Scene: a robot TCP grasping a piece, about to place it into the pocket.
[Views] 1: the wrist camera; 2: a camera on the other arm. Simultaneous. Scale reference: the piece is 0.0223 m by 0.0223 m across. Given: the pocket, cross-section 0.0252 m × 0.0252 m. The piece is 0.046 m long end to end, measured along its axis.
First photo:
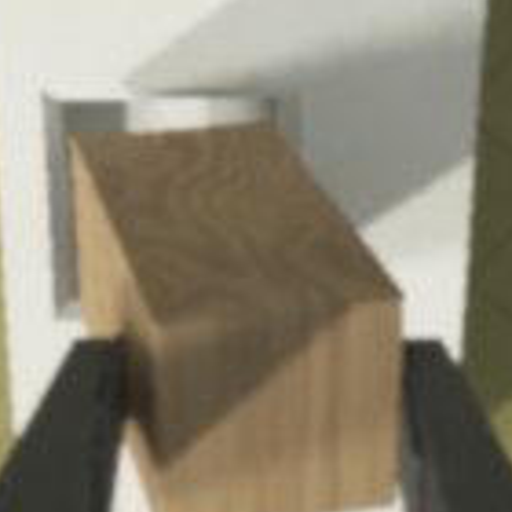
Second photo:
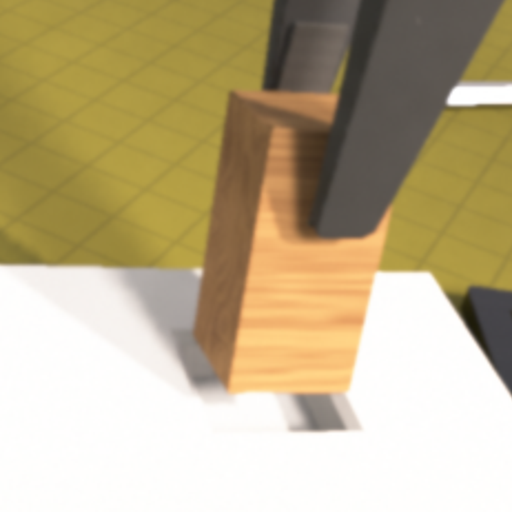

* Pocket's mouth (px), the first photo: (173, 208)
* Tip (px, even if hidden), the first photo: (173, 219)
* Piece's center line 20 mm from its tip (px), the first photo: (213, 294)
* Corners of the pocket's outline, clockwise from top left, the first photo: (59, 105), (284, 103), (280, 303), (69, 307)
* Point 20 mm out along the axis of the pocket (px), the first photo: (175, 283)
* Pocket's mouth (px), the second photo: (264, 378)
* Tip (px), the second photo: (268, 364)
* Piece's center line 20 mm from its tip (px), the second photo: (287, 261)
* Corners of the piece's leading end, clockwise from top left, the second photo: (194, 337), (303, 337), (347, 392), (229, 394)
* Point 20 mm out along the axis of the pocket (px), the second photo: (290, 288)
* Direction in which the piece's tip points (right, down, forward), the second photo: [-0.10, 0.89, 0.45]
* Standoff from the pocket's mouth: 3 mm
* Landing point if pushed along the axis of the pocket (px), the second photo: (264, 378)
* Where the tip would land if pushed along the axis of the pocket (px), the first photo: (173, 208)
